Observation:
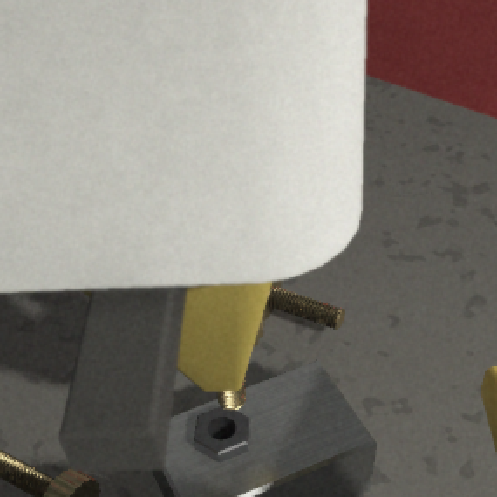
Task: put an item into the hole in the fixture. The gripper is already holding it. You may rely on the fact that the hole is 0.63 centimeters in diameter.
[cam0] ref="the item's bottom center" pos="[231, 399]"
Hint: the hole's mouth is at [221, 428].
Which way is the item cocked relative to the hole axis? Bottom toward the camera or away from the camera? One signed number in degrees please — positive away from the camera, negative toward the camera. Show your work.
If it were straight, the item would be seen about 39° from end-on
It's seen about 39° from end-on
Its rear end leans 39 - 39 = 0°
Final answer: 0

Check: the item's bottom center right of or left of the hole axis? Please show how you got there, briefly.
Bottom at [231, 399], hole at [221, 428]
Gap along the axis ≈ 9.9 mm
Pushed straight in, it lands at [234, 428]
Its miss has a component of 12.6 px right
Scale that way ≈ 4.67 px/mm
Offset = 12.6 / 4.67 = 2.7 mm
Final answer: Right
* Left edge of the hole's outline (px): [207, 429]
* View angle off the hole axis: 37°
